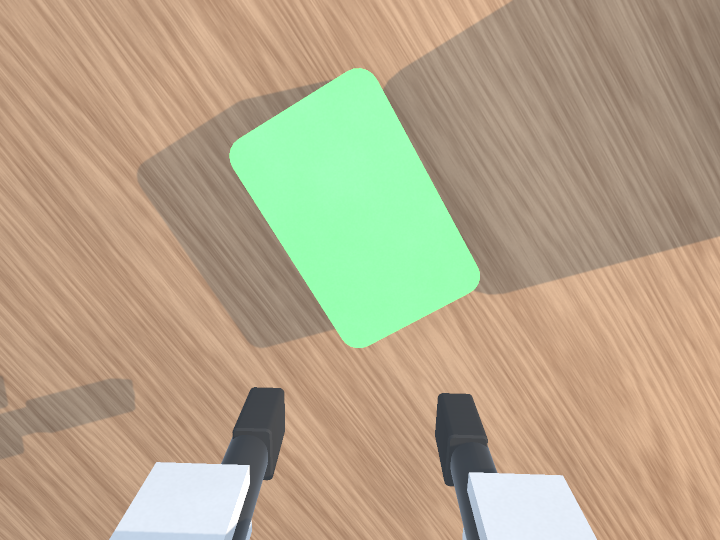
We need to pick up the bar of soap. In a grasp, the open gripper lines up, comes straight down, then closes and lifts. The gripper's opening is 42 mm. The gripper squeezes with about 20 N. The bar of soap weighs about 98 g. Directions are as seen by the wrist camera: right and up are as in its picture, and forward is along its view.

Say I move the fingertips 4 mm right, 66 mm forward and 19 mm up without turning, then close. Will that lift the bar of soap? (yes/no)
no

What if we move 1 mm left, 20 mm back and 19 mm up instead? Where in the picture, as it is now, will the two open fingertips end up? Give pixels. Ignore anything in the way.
(269, 353) and (444, 359)

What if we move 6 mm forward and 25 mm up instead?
(287, 318) and (433, 322)

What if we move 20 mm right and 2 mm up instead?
(357, 404) and (508, 409)

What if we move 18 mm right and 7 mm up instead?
(351, 384) and (502, 389)

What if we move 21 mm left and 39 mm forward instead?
(243, 380) and (361, 384)

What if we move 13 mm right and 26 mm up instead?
(331, 317) and (482, 321)

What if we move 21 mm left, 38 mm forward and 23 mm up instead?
(239, 317) and (359, 320)

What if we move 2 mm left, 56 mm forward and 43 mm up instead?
(299, 261) and (408, 264)
